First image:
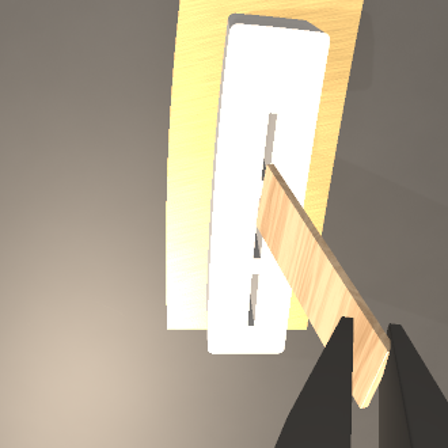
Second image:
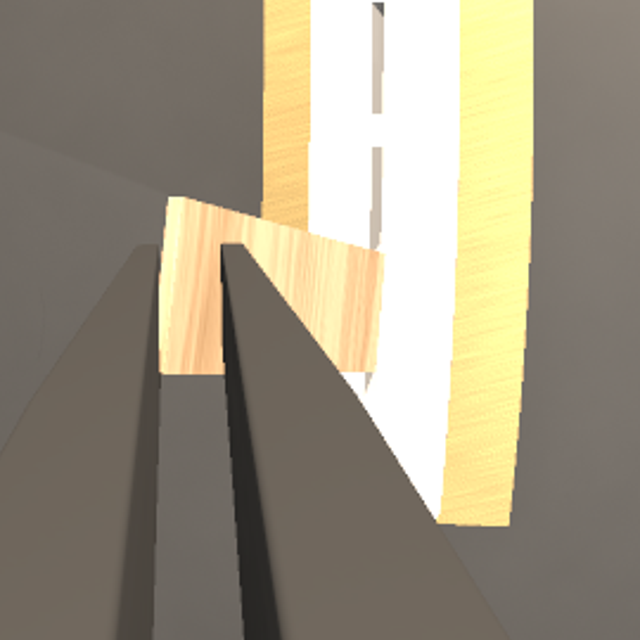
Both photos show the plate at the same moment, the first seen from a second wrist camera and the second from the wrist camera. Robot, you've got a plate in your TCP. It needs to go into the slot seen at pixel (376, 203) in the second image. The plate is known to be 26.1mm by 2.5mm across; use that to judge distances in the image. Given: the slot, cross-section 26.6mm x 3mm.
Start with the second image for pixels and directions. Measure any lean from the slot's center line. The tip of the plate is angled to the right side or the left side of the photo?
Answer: It is angled to the right side.
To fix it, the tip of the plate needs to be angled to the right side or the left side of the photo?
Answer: It needs to be angled to the left side.
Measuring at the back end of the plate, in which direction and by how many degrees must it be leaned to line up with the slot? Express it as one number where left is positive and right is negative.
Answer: -17°
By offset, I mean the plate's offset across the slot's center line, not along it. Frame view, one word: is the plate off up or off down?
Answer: down
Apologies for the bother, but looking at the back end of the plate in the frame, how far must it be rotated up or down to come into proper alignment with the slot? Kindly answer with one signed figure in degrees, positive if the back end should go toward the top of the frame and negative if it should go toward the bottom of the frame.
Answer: -13°
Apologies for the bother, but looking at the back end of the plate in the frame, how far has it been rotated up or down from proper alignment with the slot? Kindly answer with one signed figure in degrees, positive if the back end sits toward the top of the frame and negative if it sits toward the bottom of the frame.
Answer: +13°
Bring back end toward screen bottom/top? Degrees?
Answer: Toward screen bottom, 13°
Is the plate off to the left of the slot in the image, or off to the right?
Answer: It's off to the right.
